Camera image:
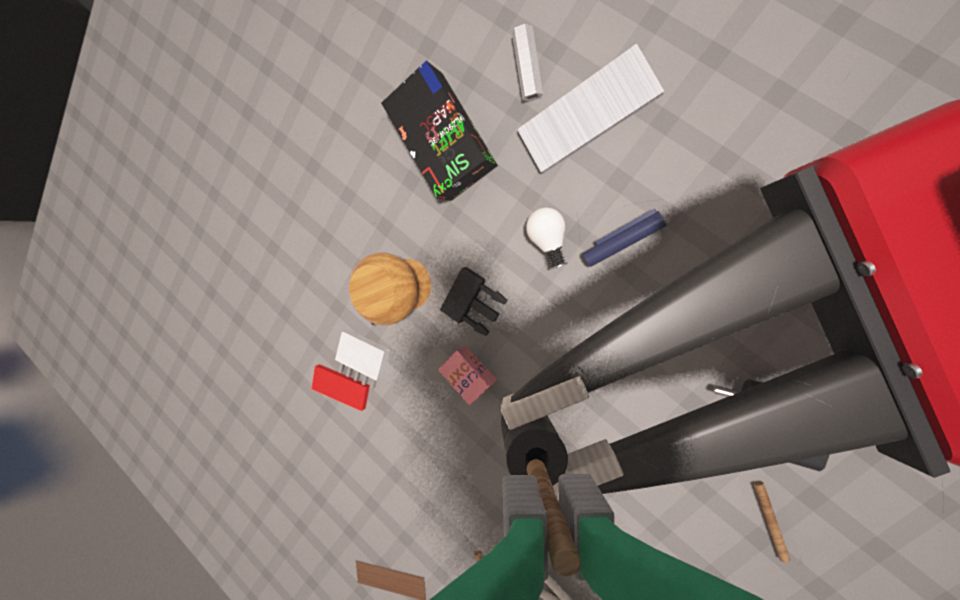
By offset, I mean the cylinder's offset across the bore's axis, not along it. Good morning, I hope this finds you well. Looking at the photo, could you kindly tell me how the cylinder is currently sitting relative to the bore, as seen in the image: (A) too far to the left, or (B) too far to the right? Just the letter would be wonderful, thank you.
A
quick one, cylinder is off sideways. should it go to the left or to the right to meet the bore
to the right
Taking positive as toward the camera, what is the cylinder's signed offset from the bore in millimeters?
+1.3 mm
